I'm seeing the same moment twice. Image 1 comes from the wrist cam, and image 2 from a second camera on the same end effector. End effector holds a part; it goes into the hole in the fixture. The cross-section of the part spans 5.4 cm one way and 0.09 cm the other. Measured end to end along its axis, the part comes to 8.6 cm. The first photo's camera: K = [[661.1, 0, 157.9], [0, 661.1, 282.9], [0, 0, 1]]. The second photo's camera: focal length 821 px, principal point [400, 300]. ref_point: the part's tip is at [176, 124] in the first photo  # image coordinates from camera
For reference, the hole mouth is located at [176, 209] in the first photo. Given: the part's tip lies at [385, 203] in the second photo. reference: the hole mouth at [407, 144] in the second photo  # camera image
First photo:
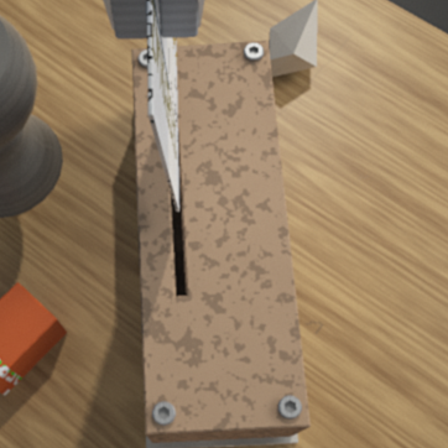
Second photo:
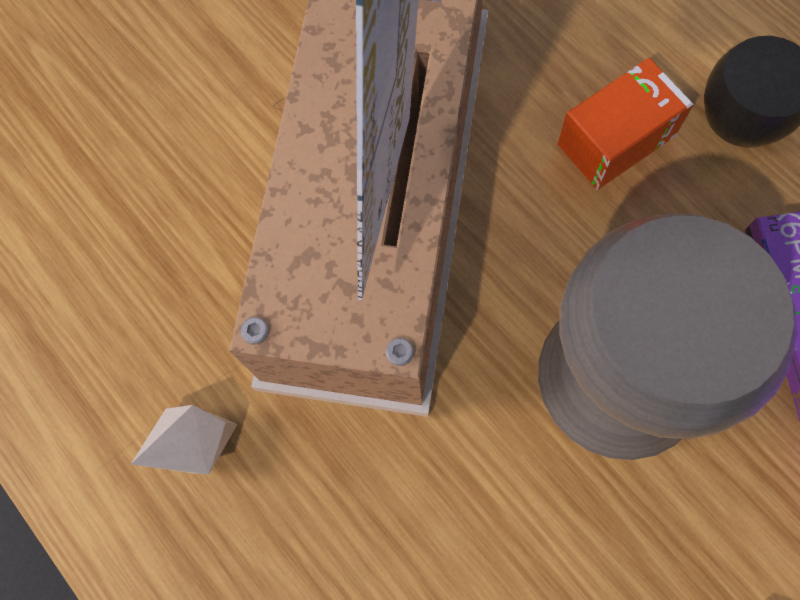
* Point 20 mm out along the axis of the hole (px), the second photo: [404, 103]
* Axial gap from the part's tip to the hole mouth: 12.4 mm

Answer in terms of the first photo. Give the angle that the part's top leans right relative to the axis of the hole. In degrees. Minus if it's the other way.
-3

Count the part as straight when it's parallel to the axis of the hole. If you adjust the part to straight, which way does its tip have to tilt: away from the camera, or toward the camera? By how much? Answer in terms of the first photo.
Toward the camera, 12 degrees
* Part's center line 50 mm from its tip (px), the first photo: [164, 54]
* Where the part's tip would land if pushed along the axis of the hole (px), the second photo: [388, 223]
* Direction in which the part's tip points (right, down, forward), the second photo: [-0.04, 0.48, 0.87]
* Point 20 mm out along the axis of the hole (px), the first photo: [175, 180]
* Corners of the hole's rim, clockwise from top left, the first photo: [167, 130], [177, 129], [186, 295], [175, 295]
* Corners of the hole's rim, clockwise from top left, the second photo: [417, 50], [429, 51], [396, 245], [383, 243]
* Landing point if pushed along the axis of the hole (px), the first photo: [177, 144]
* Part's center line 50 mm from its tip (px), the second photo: [392, 44]

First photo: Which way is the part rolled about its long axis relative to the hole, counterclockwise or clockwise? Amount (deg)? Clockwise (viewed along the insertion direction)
Clockwise, 3 deg

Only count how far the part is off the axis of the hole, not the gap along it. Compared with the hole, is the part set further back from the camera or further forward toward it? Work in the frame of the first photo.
Further back

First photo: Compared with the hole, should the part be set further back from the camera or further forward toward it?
Further forward
